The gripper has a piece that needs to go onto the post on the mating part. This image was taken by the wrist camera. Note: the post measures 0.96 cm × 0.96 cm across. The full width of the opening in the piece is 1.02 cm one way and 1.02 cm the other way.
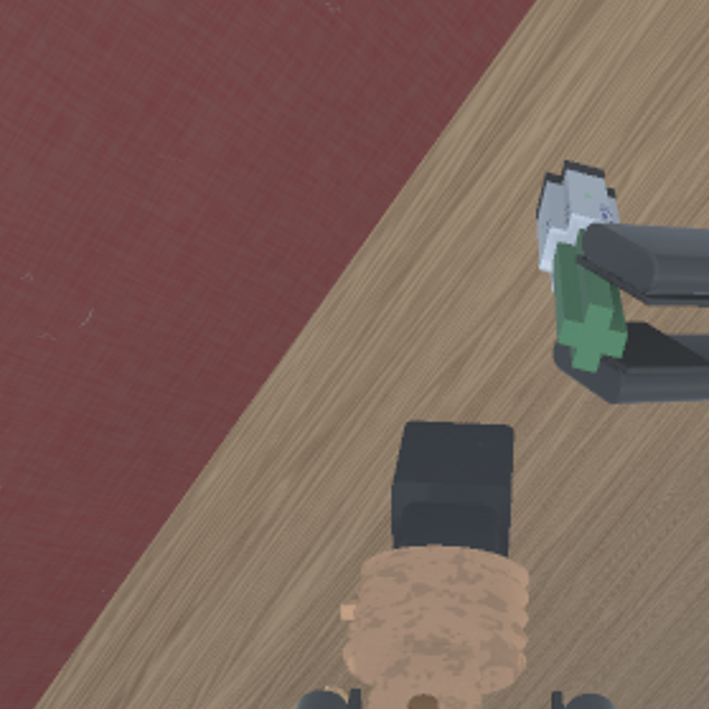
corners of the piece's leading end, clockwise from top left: [404, 419], [514, 424], [510, 522], [404, 517]
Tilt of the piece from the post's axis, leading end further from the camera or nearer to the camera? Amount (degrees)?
nearer, 3.4°
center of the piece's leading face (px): [458, 472]
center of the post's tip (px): [592, 338]
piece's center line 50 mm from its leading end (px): [434, 660]
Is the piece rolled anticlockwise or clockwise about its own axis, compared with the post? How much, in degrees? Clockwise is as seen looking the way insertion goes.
anticlockwise, 11.4°
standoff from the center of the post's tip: 9 mm
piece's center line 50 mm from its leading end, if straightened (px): [443, 639]
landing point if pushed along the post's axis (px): [460, 448]
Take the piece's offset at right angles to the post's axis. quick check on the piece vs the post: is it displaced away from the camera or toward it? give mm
away from the camera, 17 mm
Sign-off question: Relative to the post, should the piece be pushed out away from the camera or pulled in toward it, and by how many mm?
In toward the camera, 17 mm
